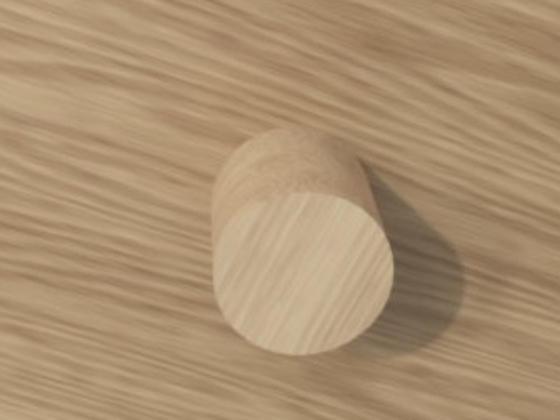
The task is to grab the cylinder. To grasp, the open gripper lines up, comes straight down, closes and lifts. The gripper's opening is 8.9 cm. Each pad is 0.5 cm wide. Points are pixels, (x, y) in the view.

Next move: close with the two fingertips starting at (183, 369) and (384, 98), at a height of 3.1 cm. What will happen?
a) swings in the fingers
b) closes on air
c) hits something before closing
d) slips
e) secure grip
e
